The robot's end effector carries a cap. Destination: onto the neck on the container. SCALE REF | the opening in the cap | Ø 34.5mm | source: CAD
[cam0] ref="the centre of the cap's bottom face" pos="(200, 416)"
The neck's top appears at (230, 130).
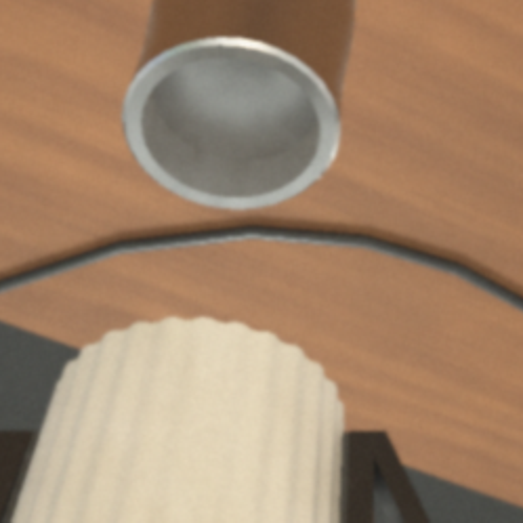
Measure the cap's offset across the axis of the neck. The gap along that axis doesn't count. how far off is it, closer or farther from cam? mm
farther, 20.3 mm

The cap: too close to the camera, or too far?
Too far

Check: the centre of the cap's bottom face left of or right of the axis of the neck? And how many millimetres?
3.3 mm right

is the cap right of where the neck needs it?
yes
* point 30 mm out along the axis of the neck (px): (198, 290)
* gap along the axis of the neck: 32.8 mm
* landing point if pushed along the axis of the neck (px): (233, 229)
